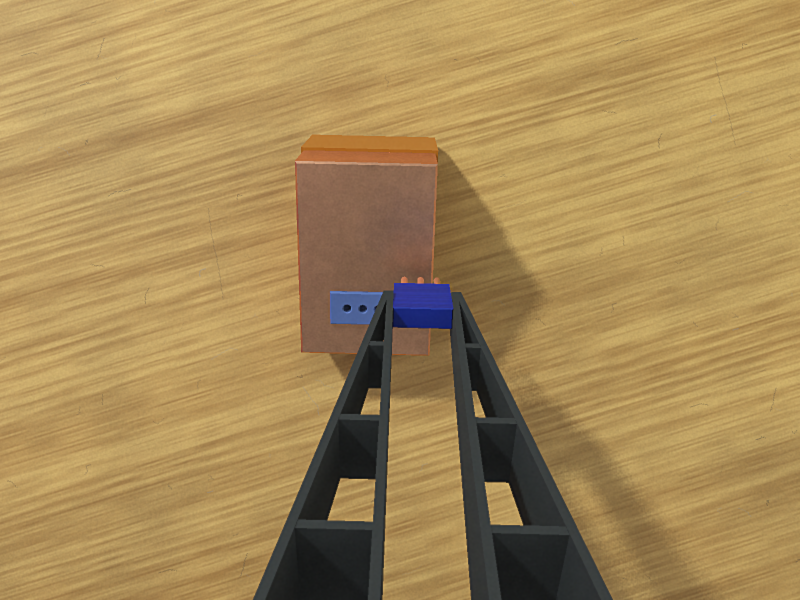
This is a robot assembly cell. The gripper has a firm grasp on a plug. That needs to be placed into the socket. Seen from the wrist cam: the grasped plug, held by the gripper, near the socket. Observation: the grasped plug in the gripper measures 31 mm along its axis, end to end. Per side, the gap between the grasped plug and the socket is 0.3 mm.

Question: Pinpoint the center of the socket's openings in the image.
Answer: (362, 309)
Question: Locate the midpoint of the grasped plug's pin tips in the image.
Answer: (420, 280)
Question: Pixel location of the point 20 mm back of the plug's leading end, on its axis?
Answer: (421, 303)
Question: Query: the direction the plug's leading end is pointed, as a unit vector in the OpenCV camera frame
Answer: [0.01, -0.37, 0.93]
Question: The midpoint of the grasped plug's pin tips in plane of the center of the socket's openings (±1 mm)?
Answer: no
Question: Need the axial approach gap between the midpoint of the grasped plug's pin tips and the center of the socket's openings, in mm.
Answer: 4
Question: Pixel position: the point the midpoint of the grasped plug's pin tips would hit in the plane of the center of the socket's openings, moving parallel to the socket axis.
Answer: (420, 275)
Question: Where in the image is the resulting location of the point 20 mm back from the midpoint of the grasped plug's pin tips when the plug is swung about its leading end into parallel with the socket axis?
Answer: (421, 303)
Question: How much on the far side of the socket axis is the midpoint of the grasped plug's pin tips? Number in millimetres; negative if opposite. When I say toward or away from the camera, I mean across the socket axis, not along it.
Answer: -13
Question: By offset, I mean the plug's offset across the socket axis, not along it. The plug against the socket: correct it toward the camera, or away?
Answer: away
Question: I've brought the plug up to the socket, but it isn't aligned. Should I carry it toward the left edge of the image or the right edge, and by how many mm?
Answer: The left edge, 18 mm
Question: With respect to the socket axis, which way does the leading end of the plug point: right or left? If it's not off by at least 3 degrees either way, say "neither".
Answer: neither
